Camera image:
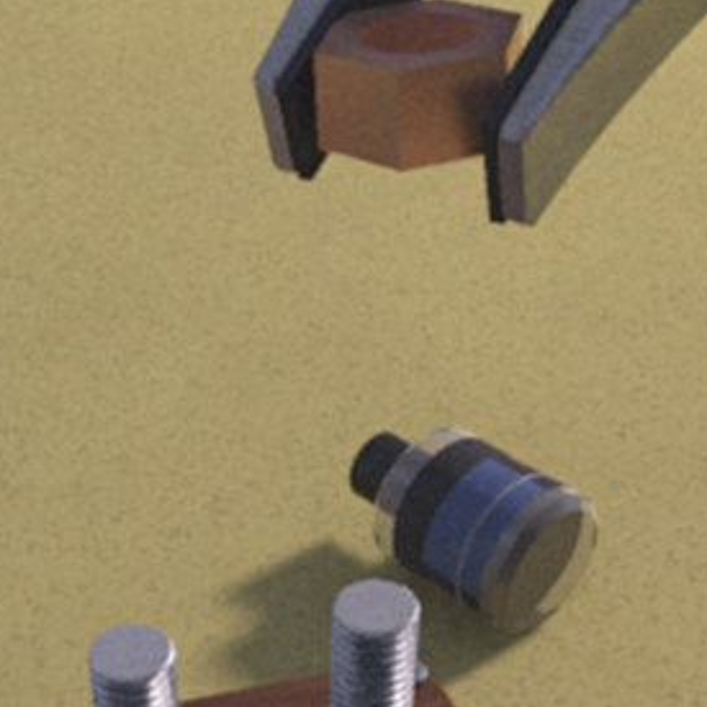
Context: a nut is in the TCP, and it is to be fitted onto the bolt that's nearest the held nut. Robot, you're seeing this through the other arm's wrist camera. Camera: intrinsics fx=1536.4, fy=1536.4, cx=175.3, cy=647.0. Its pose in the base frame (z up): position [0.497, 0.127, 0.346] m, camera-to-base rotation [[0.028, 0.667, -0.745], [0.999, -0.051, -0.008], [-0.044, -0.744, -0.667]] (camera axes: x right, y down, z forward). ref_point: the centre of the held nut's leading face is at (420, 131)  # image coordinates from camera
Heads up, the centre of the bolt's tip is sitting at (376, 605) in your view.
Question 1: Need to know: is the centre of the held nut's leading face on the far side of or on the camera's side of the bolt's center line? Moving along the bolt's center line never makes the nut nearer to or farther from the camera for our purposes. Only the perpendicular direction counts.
Camera's side

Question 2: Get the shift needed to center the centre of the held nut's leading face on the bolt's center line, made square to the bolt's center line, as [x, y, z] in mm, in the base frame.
[-3.7, -1.2, 0.0]

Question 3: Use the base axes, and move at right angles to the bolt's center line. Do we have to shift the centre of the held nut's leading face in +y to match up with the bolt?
No

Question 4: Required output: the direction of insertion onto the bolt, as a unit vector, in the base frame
[0.00, 0.00, -1.00]

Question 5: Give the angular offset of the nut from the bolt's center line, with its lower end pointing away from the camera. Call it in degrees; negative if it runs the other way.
-2.2

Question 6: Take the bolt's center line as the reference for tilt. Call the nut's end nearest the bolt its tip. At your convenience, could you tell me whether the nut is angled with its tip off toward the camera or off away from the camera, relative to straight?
Toward

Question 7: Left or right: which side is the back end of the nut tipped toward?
Left

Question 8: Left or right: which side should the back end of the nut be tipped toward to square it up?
Right
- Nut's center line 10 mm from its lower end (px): (419, 34)
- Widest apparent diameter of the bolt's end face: 84 px
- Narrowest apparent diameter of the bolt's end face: 54 px
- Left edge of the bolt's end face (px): (334, 602)
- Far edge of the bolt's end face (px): (378, 578)
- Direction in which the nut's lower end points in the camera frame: [0.11, 0.77, 0.63]
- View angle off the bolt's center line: 49.7°
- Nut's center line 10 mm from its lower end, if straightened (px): (426, 35)
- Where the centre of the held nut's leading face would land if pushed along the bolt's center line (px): (388, 622)
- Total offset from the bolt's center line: 3.9 mm
